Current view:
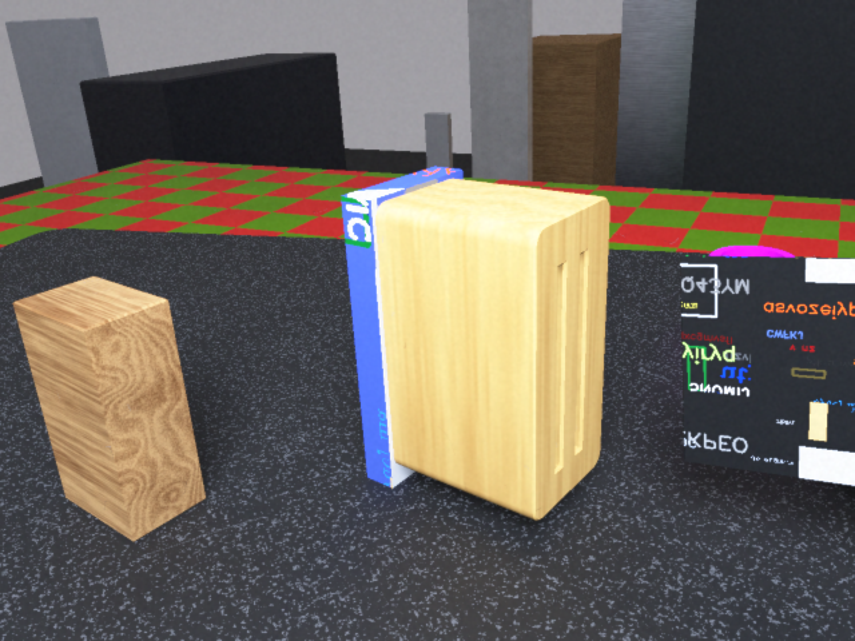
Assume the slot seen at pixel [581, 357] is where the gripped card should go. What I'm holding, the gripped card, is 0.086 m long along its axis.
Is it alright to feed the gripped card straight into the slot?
No. Tilt the gripped card's tail end 9° toward the bottom of the picture and 6° to the near side, pivoting on its tip. Shift the gripped card 4.7 mm toward the bottom of the picture and 2.3 mm to the near side. Then slide it straight in.
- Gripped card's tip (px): (682, 362)
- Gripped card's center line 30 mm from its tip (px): (820, 374)
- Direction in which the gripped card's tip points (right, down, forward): [-0.87, -0.06, 0.49]
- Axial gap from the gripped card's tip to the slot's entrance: 24.9 mm
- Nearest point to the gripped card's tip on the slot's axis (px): (674, 381)
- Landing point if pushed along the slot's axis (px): (589, 340)
